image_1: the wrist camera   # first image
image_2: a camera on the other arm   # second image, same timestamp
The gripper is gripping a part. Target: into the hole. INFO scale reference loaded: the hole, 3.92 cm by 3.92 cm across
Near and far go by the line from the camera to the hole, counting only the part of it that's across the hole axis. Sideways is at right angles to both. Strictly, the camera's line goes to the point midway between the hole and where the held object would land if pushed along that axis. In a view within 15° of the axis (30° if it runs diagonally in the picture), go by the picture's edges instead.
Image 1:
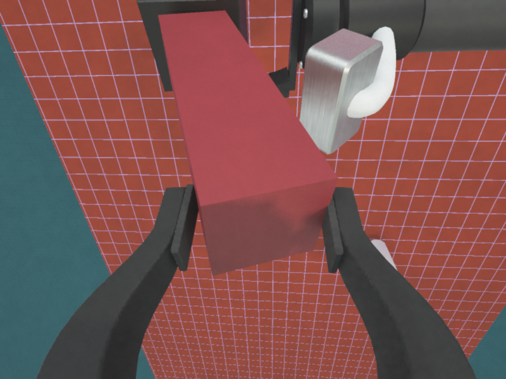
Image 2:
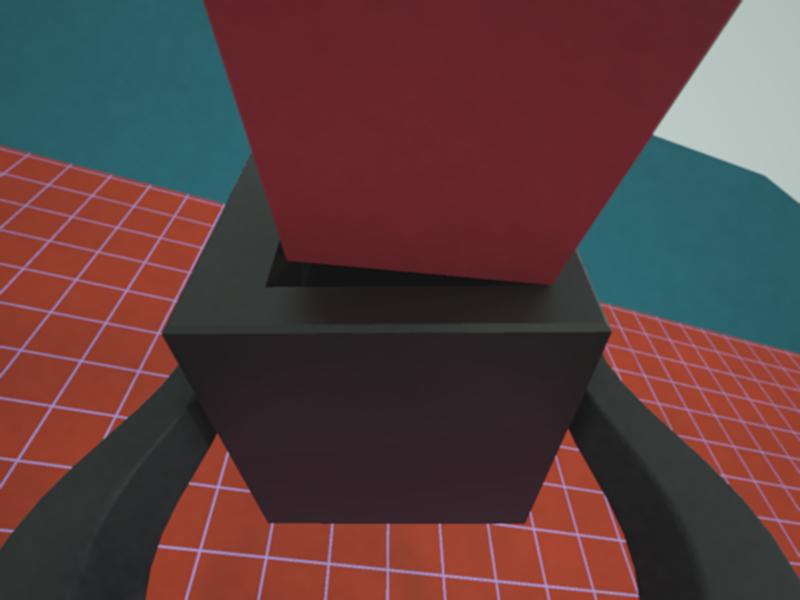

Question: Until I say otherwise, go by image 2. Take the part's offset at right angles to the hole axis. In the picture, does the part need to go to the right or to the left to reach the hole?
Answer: It needs to go to the left.

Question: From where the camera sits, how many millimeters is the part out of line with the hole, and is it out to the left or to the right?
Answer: 4.8 mm, to the right

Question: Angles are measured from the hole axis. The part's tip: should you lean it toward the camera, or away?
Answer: toward

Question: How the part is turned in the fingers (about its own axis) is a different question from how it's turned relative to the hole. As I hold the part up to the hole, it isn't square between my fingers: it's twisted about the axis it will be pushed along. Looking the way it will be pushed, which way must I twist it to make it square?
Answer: Counterclockwise

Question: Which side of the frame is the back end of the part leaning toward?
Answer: Right

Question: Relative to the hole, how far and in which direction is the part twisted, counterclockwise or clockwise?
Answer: It's twisted 4° clockwise.

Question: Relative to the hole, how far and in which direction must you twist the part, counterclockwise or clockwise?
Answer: Twist it 4° counterclockwise.

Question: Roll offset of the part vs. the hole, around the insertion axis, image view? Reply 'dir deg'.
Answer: cw 4
